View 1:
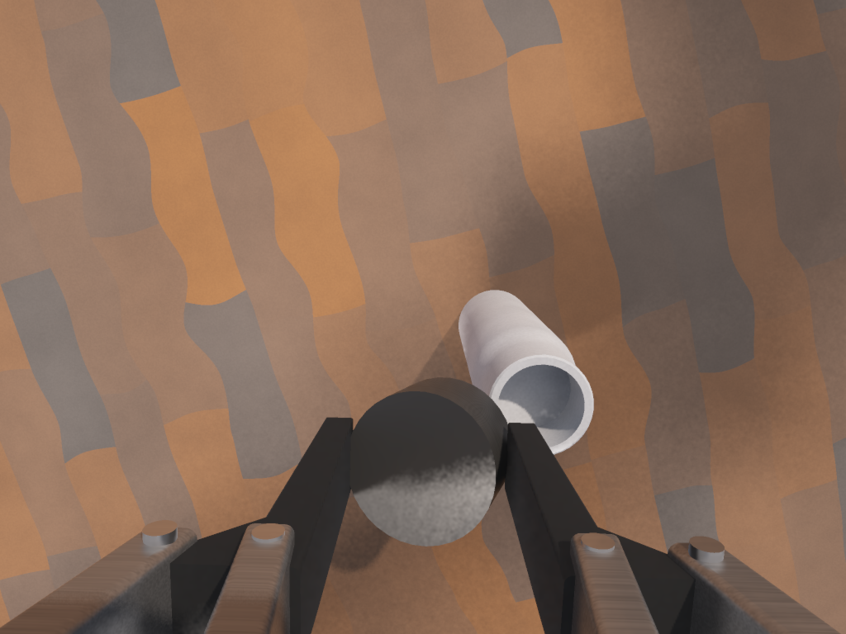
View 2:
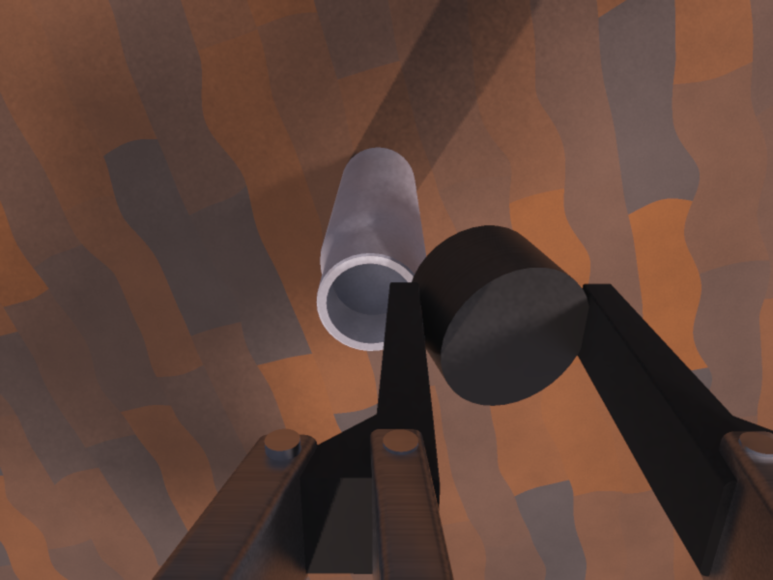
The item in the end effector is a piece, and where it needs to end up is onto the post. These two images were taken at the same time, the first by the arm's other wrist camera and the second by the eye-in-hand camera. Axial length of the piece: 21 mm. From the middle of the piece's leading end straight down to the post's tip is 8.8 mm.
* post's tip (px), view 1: (541, 406)
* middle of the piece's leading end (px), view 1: (445, 445)
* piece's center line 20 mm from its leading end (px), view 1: (420, 467)
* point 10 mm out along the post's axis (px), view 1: (548, 419)
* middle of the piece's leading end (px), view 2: (474, 291)
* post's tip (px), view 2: (370, 304)
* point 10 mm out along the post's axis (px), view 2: (369, 322)
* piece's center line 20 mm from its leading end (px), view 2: (514, 337)
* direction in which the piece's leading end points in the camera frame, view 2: [-0.29, -0.48, 0.83]
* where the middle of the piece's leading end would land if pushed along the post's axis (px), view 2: (470, 276)
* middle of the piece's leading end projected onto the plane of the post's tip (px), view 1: (444, 433)
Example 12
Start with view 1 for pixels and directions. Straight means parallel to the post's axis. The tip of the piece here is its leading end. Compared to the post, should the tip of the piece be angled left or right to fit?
Left.
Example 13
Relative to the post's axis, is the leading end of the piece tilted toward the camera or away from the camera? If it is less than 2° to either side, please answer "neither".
away
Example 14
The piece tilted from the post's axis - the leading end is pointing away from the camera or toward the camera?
away
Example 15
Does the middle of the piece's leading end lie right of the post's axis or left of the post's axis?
left
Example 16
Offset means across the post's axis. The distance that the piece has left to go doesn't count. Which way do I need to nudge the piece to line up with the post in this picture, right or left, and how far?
Right, 26.1 mm
